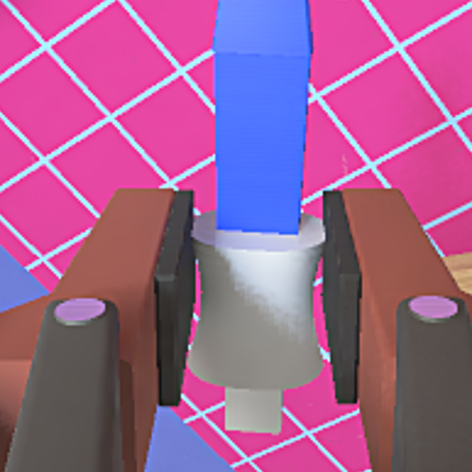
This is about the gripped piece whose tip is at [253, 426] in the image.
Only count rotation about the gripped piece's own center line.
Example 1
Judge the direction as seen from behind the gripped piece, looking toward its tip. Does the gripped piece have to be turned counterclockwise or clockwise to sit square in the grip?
Counterclockwise
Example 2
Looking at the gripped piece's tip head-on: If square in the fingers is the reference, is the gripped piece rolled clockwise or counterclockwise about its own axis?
Counterclockwise
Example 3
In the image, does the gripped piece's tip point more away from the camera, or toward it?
Away
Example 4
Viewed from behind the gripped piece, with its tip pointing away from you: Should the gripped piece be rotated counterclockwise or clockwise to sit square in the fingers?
Counterclockwise
